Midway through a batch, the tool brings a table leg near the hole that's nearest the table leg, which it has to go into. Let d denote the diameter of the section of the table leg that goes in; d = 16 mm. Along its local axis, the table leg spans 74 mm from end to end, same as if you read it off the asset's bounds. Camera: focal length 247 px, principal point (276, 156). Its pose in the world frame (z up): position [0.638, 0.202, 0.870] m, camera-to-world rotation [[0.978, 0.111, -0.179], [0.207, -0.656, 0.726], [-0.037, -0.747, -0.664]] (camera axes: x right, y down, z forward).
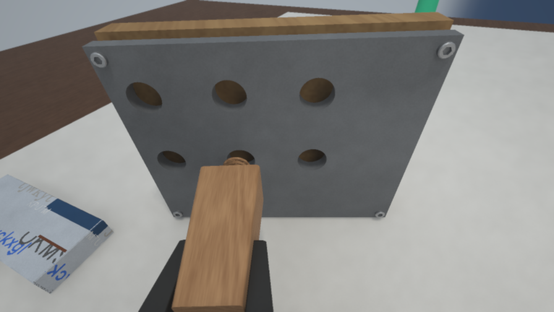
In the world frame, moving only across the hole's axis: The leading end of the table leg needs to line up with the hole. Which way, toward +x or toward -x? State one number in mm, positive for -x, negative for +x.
-0.4
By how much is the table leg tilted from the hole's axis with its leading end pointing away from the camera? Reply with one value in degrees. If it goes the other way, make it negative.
1
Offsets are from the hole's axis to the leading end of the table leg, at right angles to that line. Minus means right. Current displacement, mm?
1.6 mm
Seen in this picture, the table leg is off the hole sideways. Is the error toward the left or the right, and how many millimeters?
Toward the left, 1.6 mm
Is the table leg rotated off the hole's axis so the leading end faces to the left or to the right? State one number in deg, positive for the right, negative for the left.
-2
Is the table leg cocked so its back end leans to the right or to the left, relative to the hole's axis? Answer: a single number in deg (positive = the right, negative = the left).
2
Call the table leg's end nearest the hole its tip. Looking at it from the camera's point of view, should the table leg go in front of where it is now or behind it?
behind
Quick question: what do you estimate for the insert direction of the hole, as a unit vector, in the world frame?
[-0.18, 0.98, 0.00]
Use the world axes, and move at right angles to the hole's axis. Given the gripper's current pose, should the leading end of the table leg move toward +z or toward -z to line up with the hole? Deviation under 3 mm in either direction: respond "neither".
-z
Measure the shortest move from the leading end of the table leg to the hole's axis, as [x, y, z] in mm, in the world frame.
[0.4, 0.1, -4.4]
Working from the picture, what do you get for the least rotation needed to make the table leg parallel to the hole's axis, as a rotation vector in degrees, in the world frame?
[0, 0, -2]
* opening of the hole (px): (241, 160)
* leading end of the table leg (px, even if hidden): (236, 166)
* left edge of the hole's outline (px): (226, 158)
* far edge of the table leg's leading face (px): (235, 175)
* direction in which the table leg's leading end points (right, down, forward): [-0.01, -0.66, 0.75]
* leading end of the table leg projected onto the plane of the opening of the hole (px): (239, 155)
